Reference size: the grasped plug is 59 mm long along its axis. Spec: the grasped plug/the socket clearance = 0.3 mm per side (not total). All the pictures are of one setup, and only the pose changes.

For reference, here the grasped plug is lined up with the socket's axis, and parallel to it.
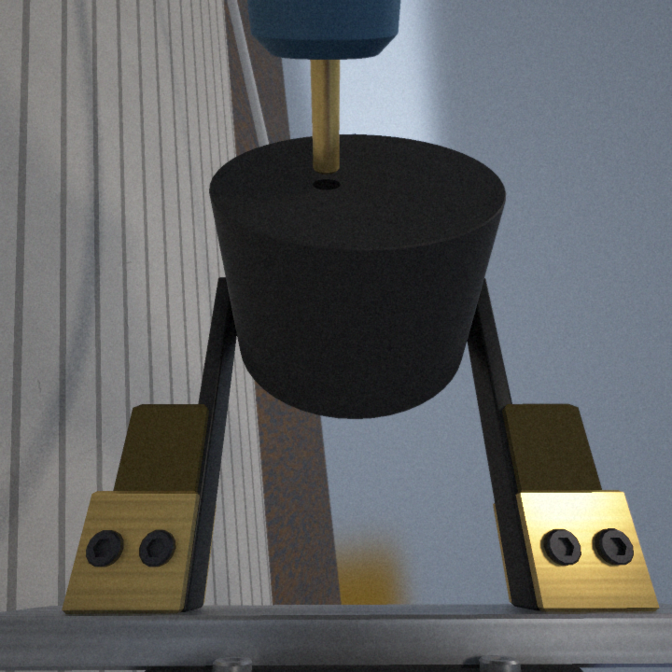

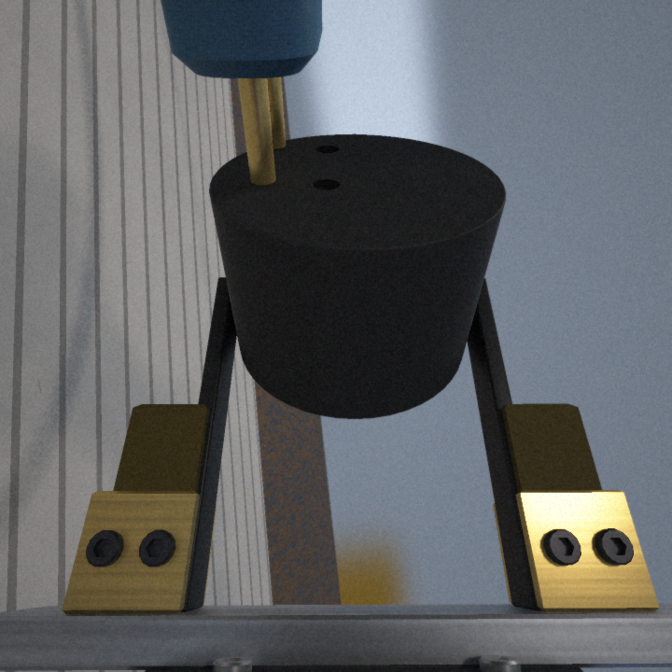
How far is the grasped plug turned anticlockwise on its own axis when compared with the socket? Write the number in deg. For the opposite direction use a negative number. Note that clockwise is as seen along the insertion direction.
0
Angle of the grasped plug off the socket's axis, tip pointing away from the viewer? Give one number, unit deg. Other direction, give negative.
0
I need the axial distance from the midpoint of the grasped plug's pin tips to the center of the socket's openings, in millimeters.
0 mm

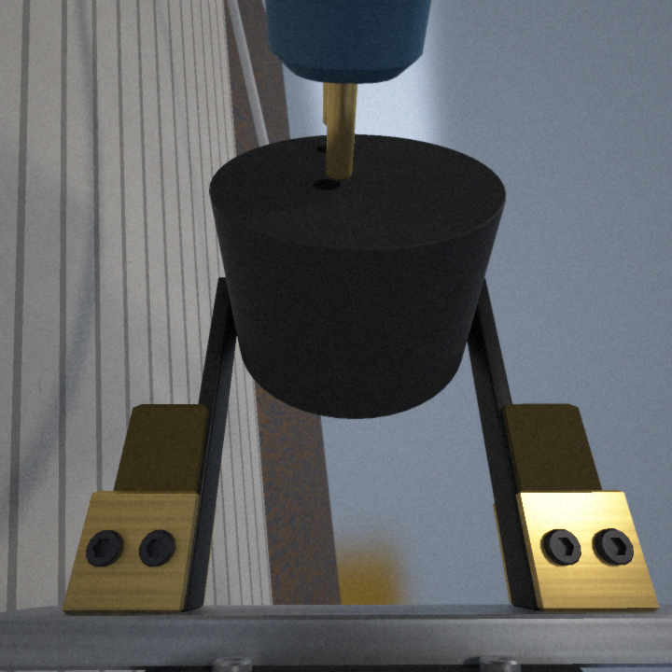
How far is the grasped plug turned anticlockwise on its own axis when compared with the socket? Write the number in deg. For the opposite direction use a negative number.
3
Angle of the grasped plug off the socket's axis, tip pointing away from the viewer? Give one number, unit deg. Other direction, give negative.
9
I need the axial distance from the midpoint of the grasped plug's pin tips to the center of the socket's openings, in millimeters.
4 mm

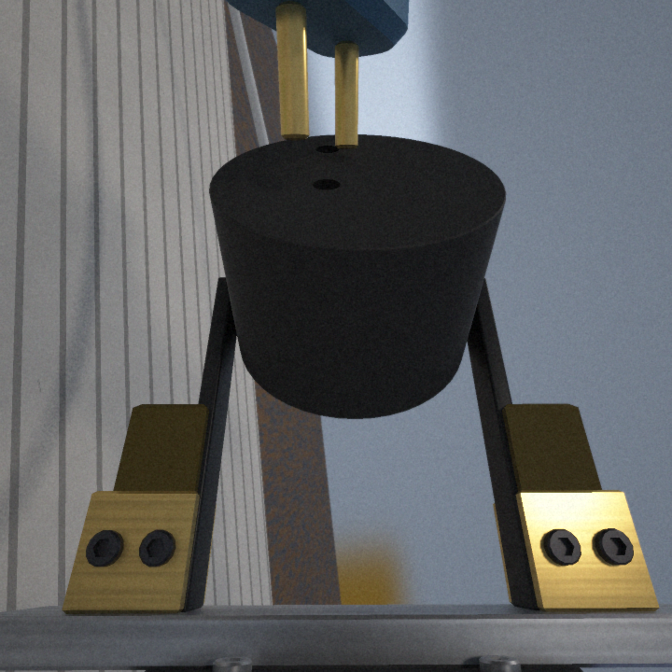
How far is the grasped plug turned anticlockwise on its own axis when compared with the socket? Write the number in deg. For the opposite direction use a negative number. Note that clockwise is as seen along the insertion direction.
-26
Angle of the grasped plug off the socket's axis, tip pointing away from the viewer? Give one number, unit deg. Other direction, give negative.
-22
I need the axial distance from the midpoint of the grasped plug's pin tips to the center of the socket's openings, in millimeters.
5 mm

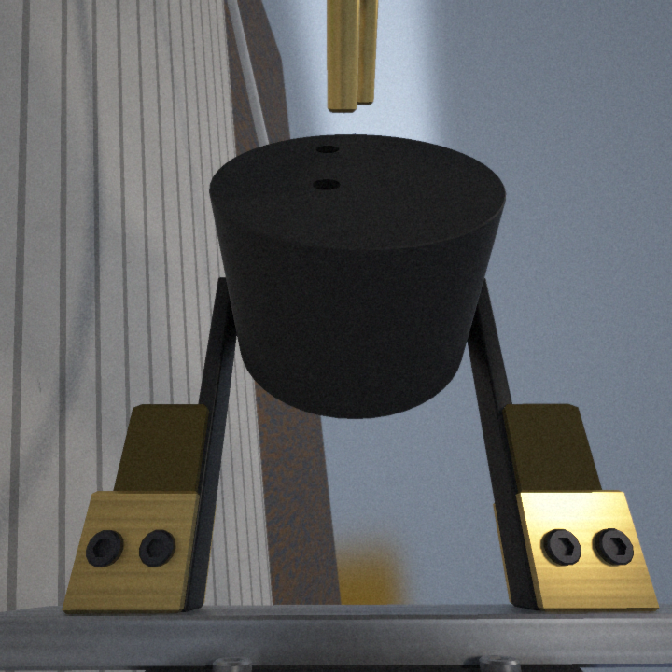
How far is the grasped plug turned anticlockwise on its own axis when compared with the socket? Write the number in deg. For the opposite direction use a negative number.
-12
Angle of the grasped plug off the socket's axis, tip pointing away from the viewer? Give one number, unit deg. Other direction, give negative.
-9
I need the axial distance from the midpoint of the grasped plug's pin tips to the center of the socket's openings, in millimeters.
11 mm

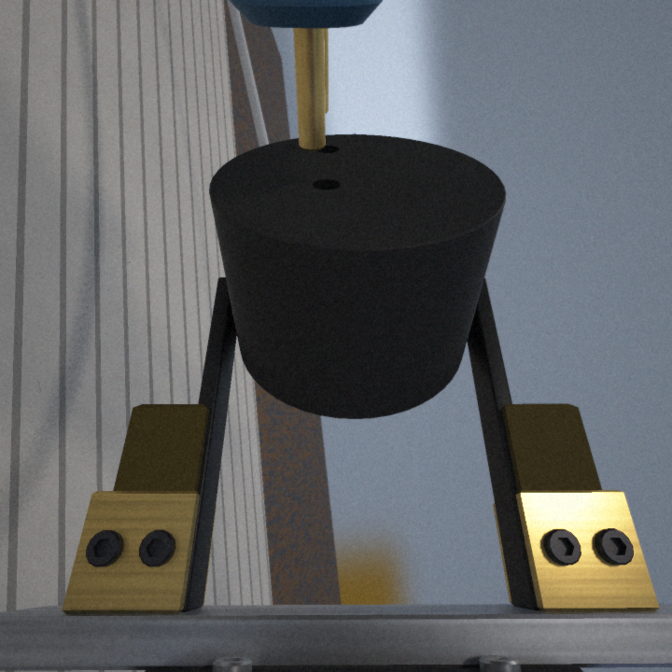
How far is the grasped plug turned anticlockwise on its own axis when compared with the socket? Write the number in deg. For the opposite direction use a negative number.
-1
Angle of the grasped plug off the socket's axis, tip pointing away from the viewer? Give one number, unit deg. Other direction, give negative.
2
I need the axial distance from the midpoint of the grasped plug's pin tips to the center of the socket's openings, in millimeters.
6 mm

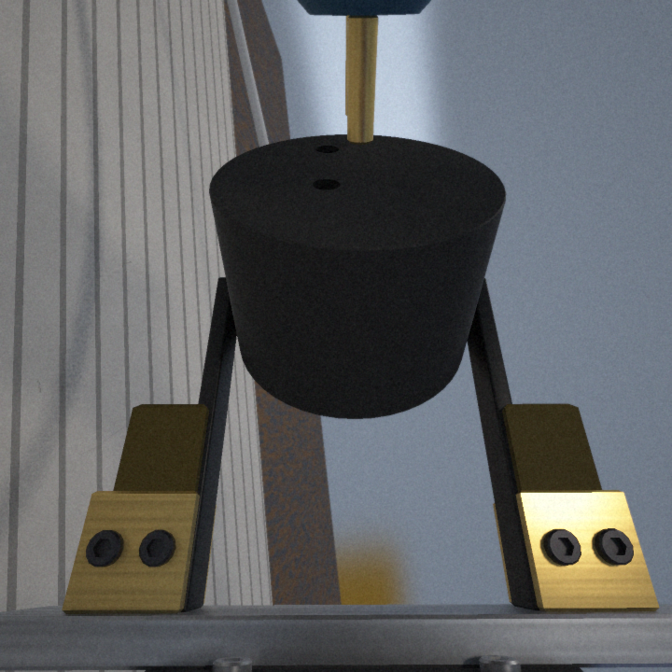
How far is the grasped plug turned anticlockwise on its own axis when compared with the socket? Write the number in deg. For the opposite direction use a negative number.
0
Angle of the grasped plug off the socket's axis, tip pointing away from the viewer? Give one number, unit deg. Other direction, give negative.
-2
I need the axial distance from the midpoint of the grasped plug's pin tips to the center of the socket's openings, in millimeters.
6 mm

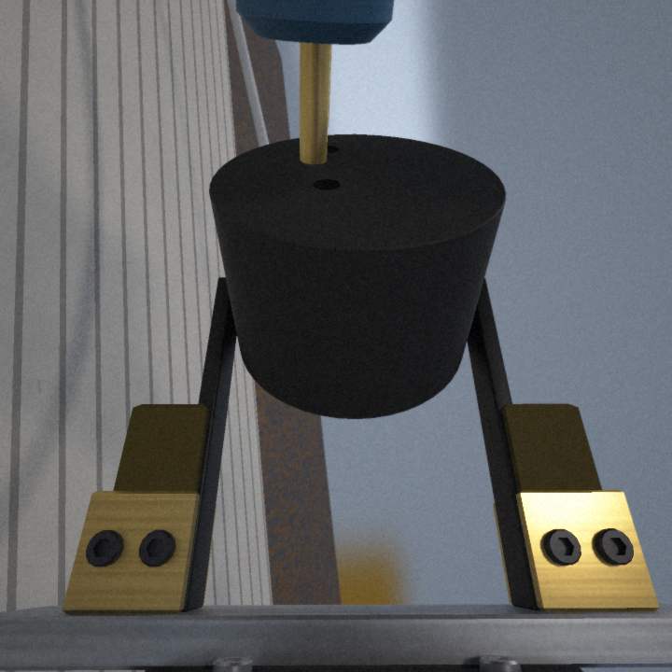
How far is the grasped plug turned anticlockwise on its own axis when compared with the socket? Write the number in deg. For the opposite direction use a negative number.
-1
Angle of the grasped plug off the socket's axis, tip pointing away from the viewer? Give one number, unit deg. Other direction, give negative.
0
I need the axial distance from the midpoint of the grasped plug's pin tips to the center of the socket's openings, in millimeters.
4 mm
